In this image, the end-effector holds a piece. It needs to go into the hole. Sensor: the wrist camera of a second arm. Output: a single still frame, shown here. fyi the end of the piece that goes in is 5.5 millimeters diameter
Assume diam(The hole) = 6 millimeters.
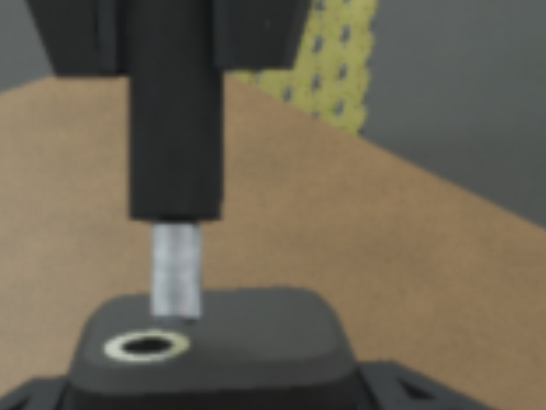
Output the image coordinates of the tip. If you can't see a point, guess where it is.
[175, 323]
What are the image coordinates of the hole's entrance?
[146, 346]
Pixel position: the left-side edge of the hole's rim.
[119, 347]
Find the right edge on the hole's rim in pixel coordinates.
[174, 344]
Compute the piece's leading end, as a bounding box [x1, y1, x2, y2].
[157, 323, 192, 324]
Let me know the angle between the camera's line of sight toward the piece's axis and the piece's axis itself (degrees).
89
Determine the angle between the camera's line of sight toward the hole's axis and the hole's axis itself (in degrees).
71
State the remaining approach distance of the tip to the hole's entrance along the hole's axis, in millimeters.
2.1 mm
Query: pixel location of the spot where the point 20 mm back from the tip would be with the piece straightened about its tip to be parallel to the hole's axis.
[162, 128]
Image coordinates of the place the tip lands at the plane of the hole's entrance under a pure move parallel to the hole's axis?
[176, 342]
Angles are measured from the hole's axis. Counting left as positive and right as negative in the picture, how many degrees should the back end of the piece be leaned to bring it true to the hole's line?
4°
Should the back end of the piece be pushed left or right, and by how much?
Left, 4°
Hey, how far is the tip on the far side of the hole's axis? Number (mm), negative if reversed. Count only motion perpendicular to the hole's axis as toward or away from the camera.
0.6
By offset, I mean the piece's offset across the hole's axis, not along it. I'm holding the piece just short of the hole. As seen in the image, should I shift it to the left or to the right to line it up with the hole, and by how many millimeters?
To the left, 3.2 mm
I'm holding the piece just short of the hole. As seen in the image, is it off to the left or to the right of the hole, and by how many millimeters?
To the right, 3.2 mm
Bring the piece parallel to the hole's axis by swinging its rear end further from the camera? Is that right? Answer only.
no
